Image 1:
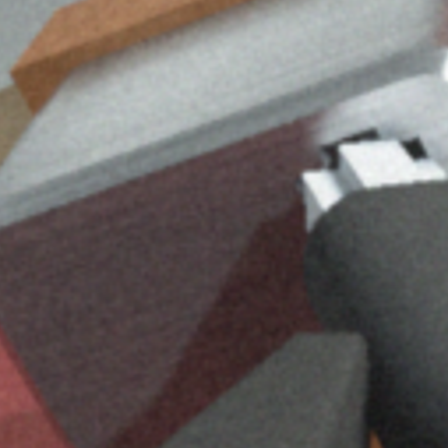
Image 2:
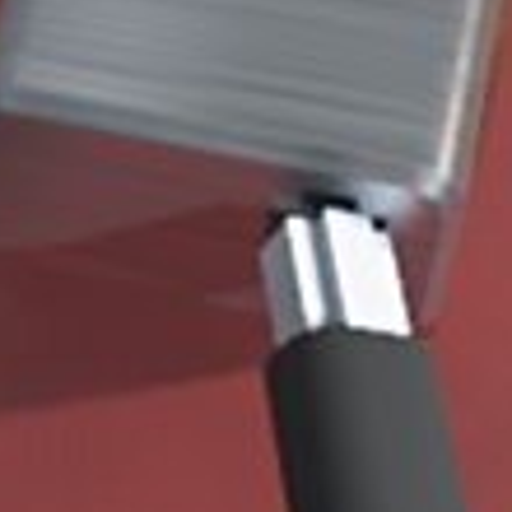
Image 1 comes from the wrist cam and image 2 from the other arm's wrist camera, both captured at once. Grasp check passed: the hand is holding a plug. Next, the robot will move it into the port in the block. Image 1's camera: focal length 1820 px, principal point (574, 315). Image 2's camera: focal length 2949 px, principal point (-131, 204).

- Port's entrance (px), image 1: (372, 193)
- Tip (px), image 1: (370, 201)
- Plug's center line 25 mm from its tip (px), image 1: (435, 300)
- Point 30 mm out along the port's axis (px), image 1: (333, 355)
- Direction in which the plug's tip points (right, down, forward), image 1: [-0.30, -0.36, 0.88]
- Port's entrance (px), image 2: (325, 227)
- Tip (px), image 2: (323, 241)
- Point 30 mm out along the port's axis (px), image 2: (277, 461)
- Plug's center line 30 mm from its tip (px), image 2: (371, 487)
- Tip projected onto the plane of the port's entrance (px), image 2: (326, 226)
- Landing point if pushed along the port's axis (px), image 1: (372, 191)

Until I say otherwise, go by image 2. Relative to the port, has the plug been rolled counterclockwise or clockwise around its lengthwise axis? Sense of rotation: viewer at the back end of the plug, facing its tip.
Clockwise

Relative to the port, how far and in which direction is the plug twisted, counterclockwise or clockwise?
It's twisted 21° clockwise.

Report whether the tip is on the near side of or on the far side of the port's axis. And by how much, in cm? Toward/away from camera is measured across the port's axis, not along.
Near side, 0.02 cm

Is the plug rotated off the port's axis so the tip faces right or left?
Left

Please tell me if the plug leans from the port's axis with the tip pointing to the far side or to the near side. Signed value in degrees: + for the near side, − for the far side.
1

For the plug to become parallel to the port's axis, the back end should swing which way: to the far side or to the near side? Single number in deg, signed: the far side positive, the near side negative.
-1

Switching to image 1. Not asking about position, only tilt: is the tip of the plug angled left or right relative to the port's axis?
Left

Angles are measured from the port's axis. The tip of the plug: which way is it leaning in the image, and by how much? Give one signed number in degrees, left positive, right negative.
15°
